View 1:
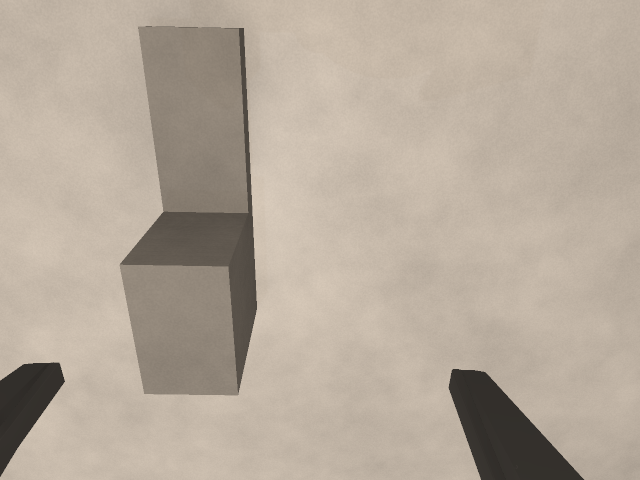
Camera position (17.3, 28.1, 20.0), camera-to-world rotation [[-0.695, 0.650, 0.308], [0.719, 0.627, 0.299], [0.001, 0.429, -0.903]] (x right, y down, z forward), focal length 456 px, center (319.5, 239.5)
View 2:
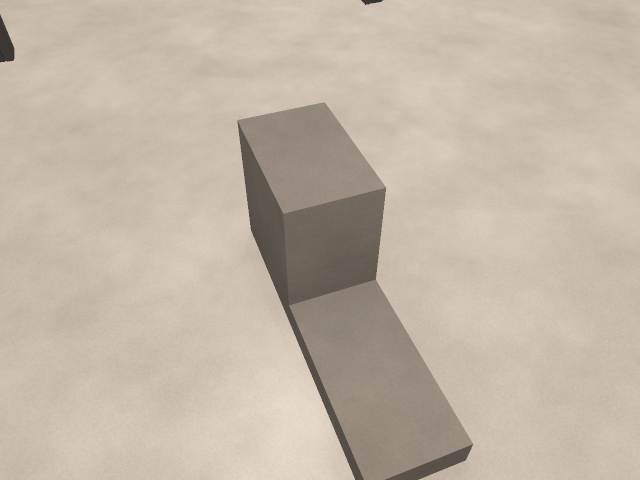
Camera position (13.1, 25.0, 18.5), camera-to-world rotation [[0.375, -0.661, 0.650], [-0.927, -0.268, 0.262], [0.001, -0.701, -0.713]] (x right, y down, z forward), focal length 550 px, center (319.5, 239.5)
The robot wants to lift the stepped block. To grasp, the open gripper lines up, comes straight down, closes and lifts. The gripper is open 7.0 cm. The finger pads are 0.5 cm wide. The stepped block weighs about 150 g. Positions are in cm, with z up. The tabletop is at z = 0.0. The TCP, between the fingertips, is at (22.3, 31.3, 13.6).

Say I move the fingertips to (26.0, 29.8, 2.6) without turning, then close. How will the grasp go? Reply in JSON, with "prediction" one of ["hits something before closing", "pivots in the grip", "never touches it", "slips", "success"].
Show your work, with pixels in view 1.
Open fingertips: (119, 219) and (288, 222)
Their height above the table: 2.6 cm
Way in: clear.
The fingers overlap it by 3.5 cm from their tips.
Width at the pads: 3.6 cm
Once gripped, the pads press on it about 10° from head-on.
Weight: about 150 g
Center of mass: (202, 258), 1.6 cm horizontally from the middle of where it's gripped
The pads can hold that.
Answer: {"prediction": "success"}

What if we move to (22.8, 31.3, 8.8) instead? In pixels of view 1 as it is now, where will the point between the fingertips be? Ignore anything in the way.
(264, 267)

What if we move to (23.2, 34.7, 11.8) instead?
(346, 419)

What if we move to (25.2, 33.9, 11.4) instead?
(272, 432)

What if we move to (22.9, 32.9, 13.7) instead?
(297, 443)
